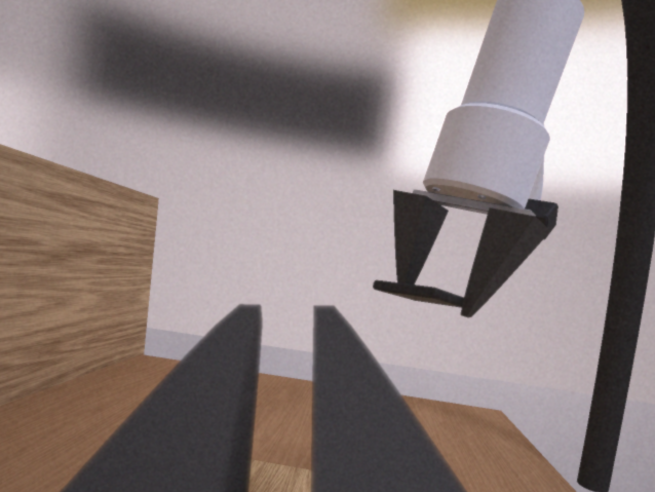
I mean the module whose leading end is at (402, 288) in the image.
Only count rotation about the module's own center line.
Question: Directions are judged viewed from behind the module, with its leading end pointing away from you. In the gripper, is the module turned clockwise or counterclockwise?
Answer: clockwise

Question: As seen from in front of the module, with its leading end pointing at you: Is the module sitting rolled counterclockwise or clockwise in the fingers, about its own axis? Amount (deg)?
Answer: 10.3° counterclockwise

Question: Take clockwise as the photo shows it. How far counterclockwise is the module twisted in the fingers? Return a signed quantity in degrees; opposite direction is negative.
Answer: 10.3
